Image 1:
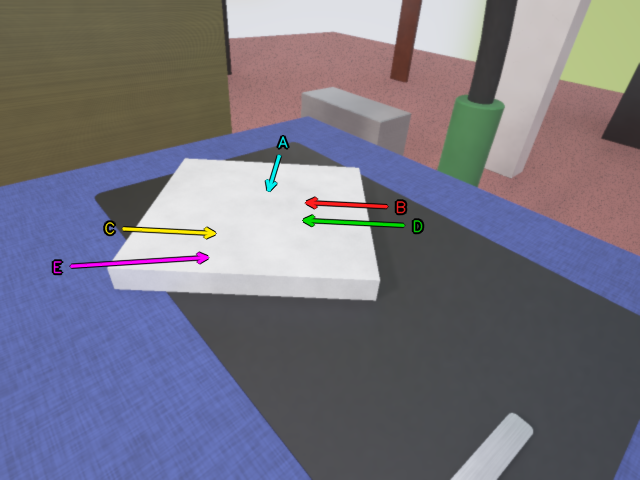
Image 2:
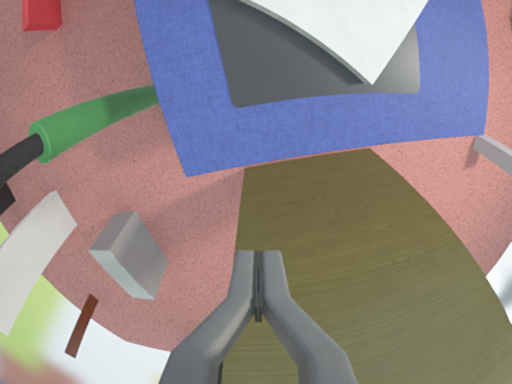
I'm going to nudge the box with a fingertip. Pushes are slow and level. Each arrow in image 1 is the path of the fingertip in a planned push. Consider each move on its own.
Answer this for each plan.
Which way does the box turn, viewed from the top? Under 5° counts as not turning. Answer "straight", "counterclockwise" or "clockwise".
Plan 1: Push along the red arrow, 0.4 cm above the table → counterclockwise
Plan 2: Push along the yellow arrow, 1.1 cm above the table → counterclockwise
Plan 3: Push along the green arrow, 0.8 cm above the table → straight
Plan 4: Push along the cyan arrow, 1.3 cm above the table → straight
